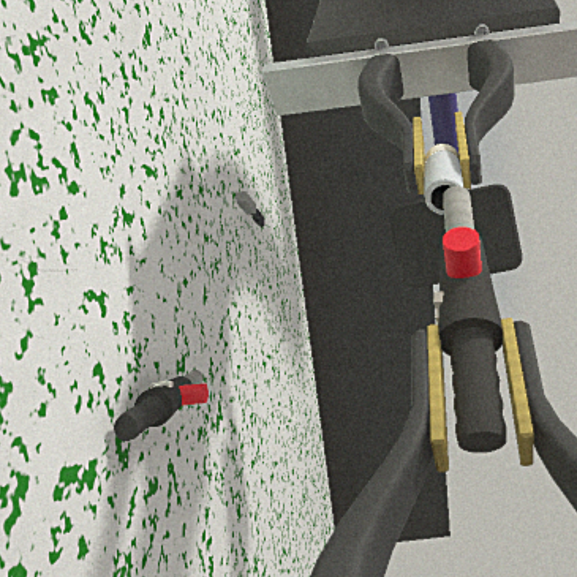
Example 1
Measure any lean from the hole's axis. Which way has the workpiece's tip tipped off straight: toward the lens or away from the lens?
Toward the lens, by 12°.
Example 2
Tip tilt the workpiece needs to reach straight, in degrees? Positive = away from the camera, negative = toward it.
+12°
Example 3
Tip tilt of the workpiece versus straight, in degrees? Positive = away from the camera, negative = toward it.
-12°
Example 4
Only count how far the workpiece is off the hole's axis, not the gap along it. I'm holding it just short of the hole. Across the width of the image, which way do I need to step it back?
To the left.
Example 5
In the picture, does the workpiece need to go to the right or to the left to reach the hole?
It needs to go to the left.
